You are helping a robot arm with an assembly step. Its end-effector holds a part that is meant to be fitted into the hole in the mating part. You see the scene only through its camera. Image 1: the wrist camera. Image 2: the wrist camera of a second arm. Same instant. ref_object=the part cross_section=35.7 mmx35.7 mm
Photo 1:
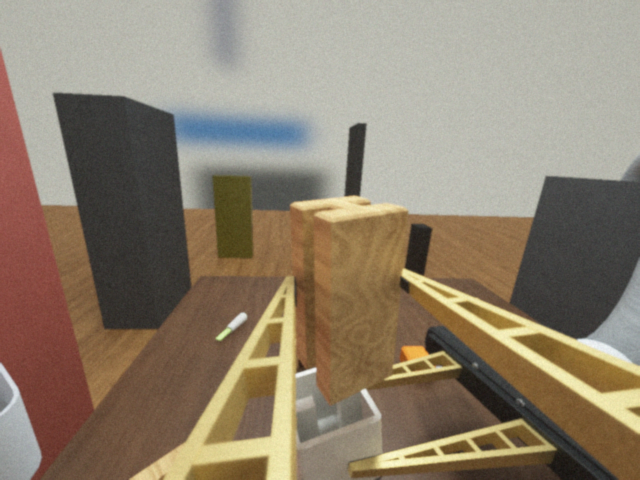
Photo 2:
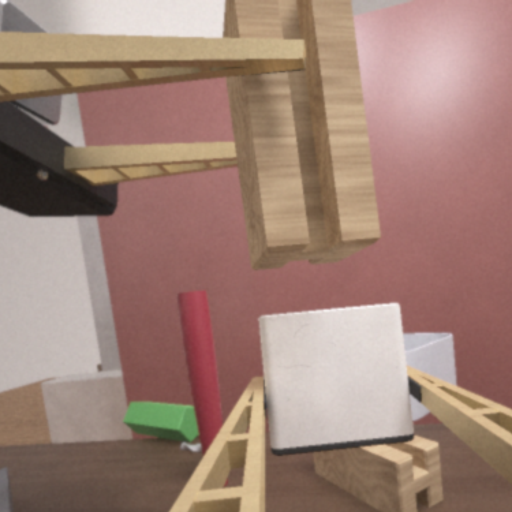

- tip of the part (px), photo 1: (341, 366)
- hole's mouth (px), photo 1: (325, 396)
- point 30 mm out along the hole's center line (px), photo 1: (320, 351)
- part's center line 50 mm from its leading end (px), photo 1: (343, 280)
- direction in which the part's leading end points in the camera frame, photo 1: [0.02, 0.95, 0.32]
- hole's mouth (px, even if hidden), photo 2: (321, 316)
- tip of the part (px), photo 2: (309, 257)
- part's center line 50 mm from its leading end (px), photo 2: (290, 111)
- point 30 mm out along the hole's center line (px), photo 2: (313, 236)
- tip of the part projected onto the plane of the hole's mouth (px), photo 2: (315, 314)
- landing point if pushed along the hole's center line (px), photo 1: (344, 395)

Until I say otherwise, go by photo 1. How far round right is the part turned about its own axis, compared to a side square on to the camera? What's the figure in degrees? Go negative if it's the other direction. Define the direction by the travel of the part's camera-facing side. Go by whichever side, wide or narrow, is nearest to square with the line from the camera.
34

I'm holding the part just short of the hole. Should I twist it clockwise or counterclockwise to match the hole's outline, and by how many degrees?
Clockwise, 11 degrees.

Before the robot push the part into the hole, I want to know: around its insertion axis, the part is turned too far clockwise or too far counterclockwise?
Too far counterclockwise

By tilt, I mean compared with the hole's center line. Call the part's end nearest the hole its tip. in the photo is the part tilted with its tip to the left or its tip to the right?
left

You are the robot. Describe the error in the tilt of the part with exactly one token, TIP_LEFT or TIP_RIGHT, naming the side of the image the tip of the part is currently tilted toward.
TIP_LEFT

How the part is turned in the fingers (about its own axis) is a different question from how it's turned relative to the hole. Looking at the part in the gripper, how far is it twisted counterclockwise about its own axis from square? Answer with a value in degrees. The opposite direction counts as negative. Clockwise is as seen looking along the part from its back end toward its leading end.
23

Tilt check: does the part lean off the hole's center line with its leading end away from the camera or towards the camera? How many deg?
away, 1°

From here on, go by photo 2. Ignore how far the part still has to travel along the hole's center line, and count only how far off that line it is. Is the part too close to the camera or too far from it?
Too close

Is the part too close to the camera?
Yes.
